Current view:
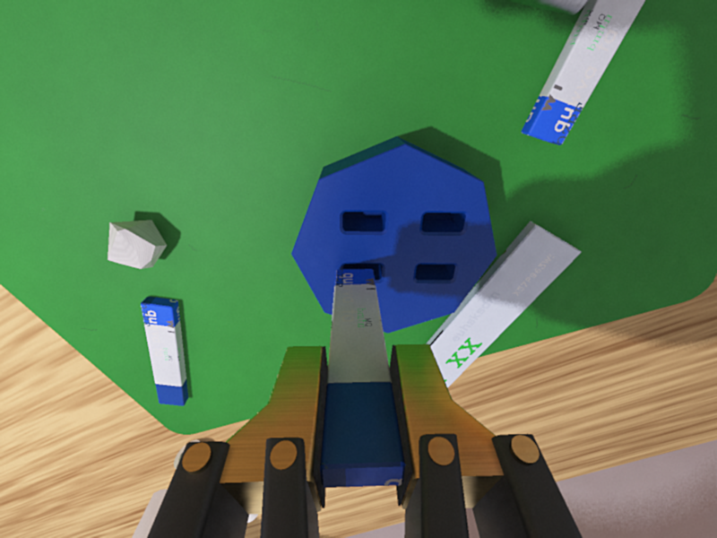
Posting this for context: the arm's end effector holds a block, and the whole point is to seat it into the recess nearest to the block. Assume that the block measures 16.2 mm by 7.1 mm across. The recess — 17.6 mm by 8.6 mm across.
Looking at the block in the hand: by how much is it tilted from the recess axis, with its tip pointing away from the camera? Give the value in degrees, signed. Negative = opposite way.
+3.7

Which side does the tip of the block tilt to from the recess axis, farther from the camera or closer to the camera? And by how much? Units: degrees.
3.7 deg farther

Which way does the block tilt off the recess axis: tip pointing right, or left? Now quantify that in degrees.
0.5 deg left

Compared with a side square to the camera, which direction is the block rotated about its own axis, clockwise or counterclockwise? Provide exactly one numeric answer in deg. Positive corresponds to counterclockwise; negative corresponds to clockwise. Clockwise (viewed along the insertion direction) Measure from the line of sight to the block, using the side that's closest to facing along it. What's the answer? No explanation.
-1.7
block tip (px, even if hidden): (354, 276)
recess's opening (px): (362, 273)
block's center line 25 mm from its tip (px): (355, 307)
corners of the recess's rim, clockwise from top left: (342, 264), (382, 264), (381, 281), (342, 281)
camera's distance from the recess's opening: 13.5 cm
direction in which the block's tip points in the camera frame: [-0.03, -0.44, 0.90]
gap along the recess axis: 2.3 mm
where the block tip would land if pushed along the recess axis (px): (354, 273)
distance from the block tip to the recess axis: 3.6 mm
